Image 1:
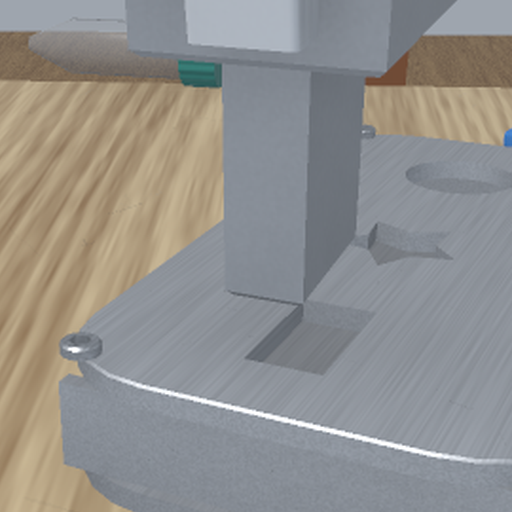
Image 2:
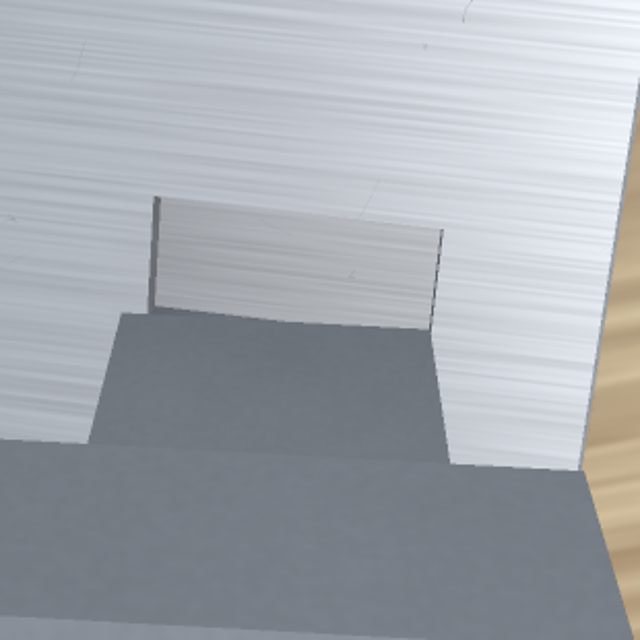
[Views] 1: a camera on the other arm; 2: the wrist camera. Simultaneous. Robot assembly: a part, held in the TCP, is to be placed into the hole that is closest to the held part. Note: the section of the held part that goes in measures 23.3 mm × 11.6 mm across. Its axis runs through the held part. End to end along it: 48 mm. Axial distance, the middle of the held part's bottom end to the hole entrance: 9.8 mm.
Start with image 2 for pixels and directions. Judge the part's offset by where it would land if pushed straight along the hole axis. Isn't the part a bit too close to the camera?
No
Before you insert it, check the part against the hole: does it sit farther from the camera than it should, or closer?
Farther
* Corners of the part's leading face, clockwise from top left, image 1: x=287, y=234, x=347, y=243, x=298, y=306, x=233, y=294
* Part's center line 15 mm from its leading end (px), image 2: x=266, y=499
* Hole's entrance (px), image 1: x=312, y=334
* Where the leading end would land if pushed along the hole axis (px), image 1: x=289, y=329
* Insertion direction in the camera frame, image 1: [0.02, 0.84, 0.54]
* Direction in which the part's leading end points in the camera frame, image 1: [0.05, 0.80, 0.60]
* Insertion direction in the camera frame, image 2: [0.10, -0.29, 0.95]
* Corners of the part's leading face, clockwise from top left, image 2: x=135, y=318, x=415, y=333, x=406, y=444, x=132, y=429
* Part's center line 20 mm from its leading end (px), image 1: x=296, y=133
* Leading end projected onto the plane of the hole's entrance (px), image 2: x=285, y=321
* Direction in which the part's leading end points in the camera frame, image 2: [0.02, -0.29, 0.96]
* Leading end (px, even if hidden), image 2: x=272, y=382
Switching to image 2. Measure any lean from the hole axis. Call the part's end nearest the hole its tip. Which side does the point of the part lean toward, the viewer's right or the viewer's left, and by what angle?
The viewer's left, 5°
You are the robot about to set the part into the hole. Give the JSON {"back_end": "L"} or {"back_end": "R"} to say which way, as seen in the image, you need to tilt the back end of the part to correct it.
{"back_end": "L"}
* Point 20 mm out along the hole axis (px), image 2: x=263, y=409
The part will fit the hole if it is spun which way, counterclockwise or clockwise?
clockwise
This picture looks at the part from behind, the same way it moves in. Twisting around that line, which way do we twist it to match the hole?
Clockwise.
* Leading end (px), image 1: x=292, y=268
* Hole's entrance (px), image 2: x=291, y=279
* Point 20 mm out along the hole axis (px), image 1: x=322, y=204
